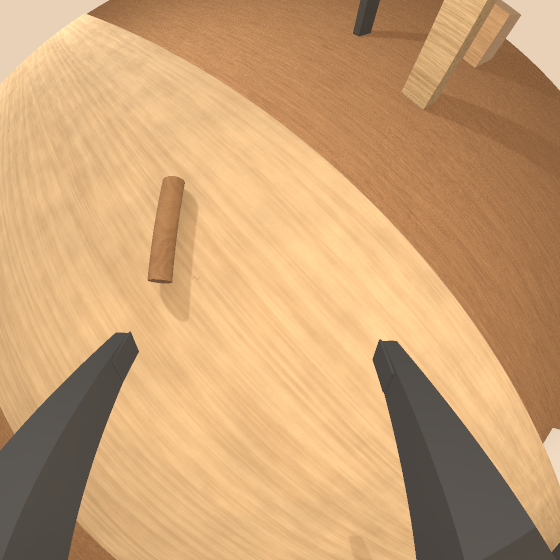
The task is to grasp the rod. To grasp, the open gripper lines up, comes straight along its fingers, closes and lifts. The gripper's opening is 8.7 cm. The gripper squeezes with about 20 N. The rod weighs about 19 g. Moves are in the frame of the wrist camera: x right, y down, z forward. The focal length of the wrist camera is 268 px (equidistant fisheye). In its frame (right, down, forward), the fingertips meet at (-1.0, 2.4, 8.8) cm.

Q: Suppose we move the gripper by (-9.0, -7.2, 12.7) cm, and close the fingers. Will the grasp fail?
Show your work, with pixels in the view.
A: Open fingertips: (124, 226) and (212, 222)
Their height above the table: 1.0 cm
Way in: clear.
The fingers overlap it by 1.9 cm from their tips.
Width at the pads: 2.0 cm
Once gripped, the pads press on it head-on.
Weight: about 19 g
Center of mass: (165, 228)
The pads can hold that.
Answer: No

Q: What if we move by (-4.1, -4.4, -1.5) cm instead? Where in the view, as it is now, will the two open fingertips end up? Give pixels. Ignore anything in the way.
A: (37, 226) and (251, 209)

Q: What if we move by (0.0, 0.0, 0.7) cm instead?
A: (143, 338) and (369, 345)

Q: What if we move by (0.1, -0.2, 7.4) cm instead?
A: (196, 313) and (335, 316)

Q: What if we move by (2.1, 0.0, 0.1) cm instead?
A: (186, 345) and (425, 345)

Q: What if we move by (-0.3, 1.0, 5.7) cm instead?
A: (182, 336) and (335, 340)

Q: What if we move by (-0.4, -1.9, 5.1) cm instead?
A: (175, 286) and (336, 289)

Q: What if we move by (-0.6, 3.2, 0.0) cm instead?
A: (132, 415) and (351, 430)

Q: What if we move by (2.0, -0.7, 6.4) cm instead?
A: (222, 306) and (370, 308)
